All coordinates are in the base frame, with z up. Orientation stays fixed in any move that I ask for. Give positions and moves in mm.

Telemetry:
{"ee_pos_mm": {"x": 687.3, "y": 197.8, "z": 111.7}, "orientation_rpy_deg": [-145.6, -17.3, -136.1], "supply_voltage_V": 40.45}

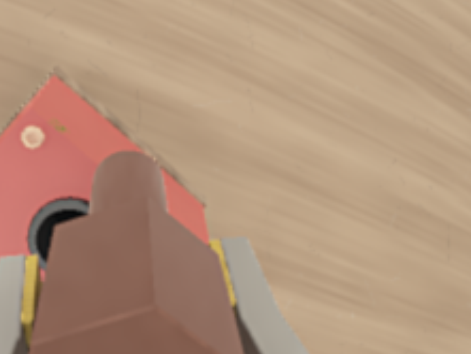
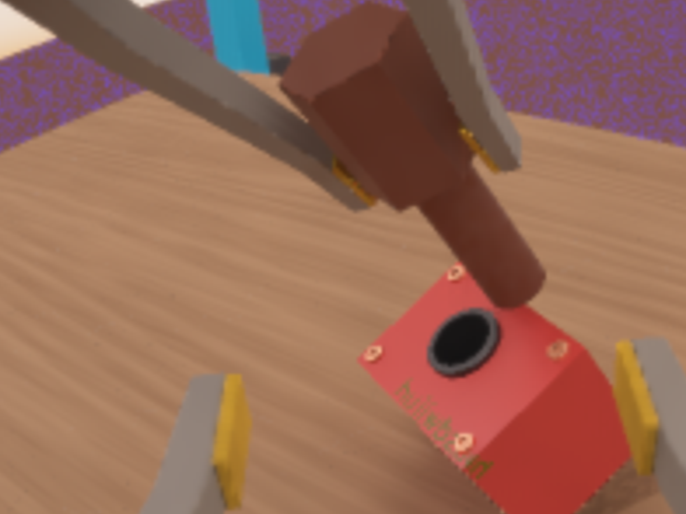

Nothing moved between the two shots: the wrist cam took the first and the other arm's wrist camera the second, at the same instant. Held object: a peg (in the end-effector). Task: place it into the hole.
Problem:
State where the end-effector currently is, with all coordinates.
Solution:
{"x": 687.3, "y": 197.8, "z": 111.7}
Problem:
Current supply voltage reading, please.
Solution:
40.45 V
